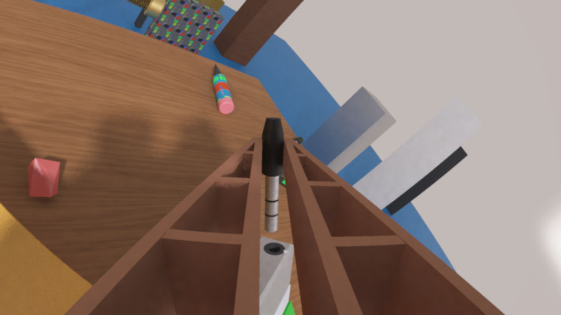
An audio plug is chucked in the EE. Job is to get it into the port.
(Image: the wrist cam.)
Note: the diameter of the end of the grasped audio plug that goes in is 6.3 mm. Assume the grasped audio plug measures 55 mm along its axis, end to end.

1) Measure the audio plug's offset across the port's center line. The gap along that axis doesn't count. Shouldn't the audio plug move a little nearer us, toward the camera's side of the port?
No

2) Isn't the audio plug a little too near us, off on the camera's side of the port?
Yes

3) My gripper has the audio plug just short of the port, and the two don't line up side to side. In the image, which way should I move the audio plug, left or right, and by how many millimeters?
Right, 2.4 mm

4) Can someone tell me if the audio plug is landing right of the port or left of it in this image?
It's landing left of it.

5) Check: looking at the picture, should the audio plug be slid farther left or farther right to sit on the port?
Farther right

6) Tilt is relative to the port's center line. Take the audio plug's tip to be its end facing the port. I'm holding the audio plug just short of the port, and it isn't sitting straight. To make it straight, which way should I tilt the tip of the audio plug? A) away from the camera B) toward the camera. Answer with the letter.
A

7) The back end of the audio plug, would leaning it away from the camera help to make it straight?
No

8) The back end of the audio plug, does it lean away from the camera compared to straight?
Yes

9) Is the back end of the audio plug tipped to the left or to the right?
left

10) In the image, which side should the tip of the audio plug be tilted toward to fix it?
Left

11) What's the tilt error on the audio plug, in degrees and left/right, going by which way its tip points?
2.4° right
